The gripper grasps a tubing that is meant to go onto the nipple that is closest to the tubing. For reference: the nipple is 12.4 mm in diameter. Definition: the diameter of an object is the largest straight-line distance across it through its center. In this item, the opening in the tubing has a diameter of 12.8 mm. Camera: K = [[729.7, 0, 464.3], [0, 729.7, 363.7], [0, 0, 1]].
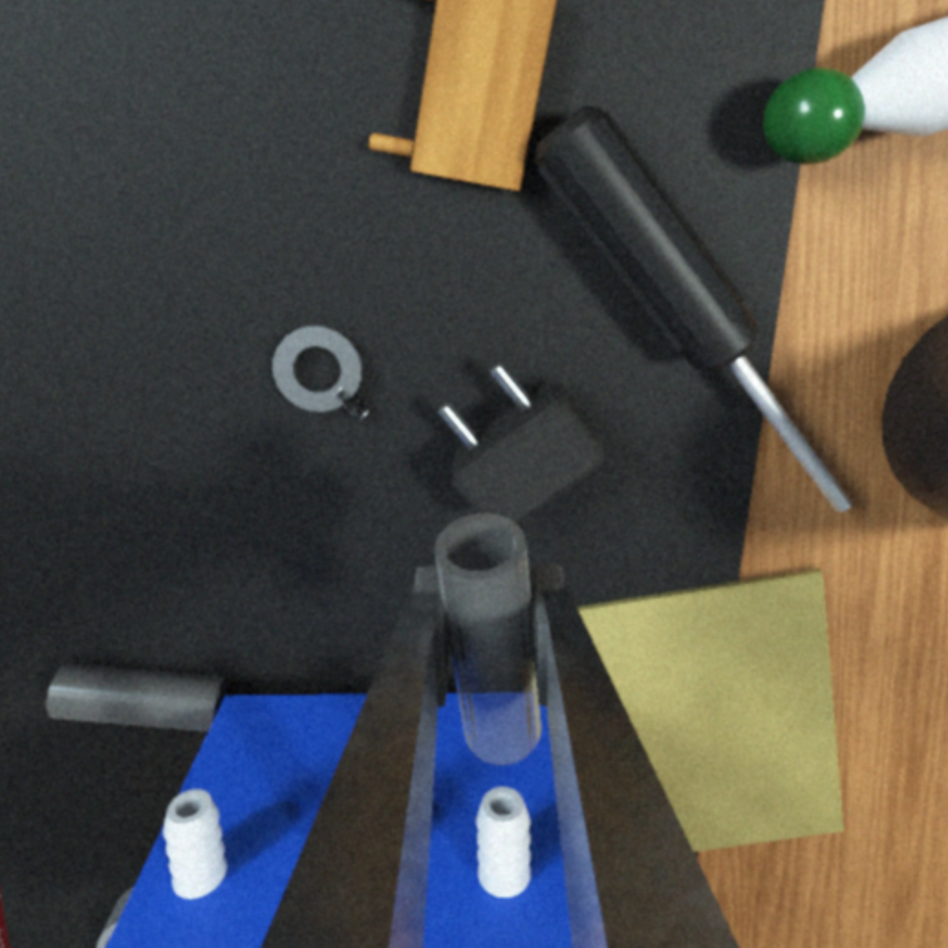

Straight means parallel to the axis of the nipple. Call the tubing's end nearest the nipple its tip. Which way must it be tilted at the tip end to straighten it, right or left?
left
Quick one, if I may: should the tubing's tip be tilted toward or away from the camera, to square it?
Toward
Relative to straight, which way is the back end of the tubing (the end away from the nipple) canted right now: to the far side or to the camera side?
Camera side
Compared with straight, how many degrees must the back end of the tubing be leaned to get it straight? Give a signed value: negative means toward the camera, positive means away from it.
+15°
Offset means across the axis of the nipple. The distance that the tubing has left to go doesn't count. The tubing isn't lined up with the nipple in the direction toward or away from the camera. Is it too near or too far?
Too near
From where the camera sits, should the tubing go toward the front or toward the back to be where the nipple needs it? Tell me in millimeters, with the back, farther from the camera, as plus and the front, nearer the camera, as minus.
+5 mm
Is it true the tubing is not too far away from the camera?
Yes
